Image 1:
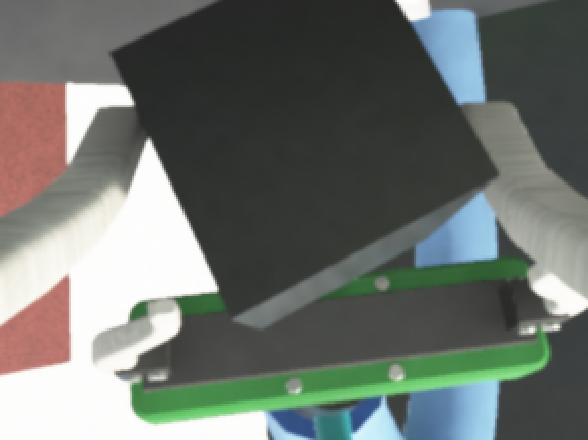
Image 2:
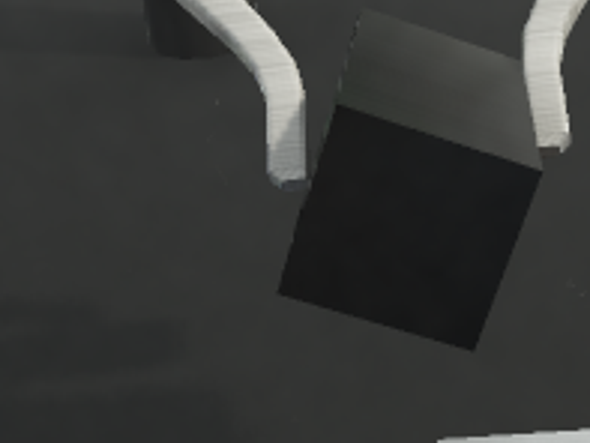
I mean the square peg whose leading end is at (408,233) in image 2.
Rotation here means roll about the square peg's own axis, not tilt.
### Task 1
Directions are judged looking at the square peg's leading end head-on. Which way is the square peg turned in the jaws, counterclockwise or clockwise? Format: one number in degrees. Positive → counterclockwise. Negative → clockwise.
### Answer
-27
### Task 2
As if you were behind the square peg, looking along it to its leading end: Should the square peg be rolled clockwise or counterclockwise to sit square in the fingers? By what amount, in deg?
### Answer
Clockwise, 27°
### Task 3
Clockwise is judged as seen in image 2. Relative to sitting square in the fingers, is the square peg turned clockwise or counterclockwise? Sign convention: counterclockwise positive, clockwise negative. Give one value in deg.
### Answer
-27
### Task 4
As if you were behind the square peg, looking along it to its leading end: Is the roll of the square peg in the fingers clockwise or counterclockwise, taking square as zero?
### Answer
Counterclockwise
